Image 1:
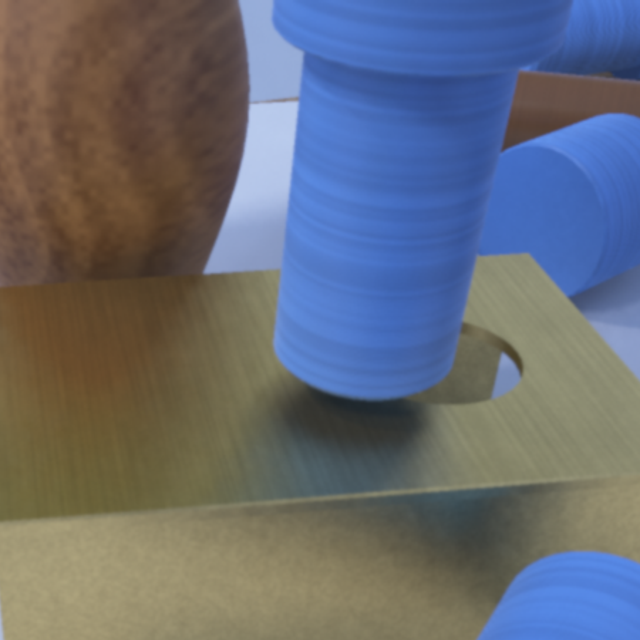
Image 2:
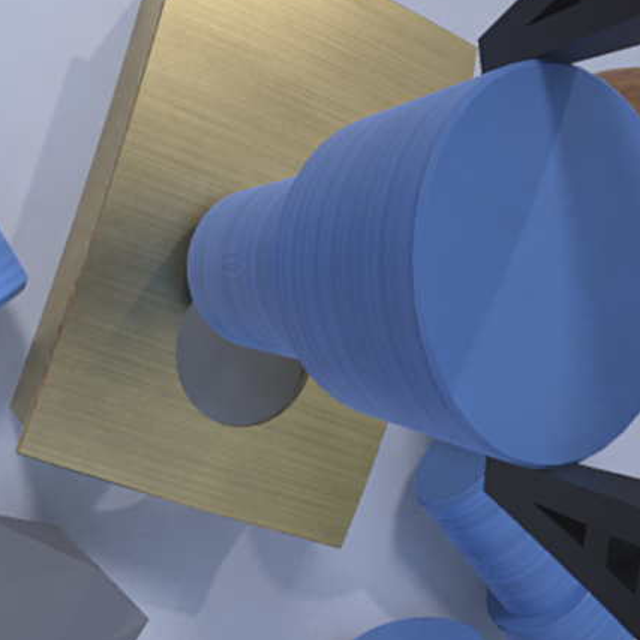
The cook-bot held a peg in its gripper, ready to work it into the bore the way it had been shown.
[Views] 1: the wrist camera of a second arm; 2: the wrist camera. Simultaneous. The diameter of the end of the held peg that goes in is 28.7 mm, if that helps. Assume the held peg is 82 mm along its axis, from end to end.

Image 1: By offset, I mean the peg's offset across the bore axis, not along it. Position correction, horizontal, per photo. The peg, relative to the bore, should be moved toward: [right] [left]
Right
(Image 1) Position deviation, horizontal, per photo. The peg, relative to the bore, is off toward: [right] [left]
Left
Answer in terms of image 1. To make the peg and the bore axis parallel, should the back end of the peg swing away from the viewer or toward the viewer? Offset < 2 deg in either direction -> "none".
none
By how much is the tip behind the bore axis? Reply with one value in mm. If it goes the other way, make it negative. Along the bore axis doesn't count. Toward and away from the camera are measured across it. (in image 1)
-10.0
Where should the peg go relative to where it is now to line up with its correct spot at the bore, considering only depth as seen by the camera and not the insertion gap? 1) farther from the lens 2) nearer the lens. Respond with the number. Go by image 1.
1
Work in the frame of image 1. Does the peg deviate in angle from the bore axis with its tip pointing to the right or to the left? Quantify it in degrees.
1 deg left
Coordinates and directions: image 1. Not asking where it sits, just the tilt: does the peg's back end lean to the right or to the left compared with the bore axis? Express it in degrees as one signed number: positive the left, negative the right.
-1
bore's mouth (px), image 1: [434, 357]
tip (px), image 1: [361, 355]
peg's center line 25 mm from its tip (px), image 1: [385, 210]
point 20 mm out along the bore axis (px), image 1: [454, 247]
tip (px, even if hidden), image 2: [258, 268]
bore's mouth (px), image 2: [247, 350]
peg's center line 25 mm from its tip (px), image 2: [317, 267]
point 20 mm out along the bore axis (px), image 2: [294, 361]
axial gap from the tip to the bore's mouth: 4.6 mm
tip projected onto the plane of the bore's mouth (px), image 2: [248, 268]
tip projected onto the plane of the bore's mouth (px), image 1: [358, 379]
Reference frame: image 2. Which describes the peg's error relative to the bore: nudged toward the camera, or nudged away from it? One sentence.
It's nudged toward the camera.
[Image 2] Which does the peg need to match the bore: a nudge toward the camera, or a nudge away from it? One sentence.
It needs a nudge away from the camera.
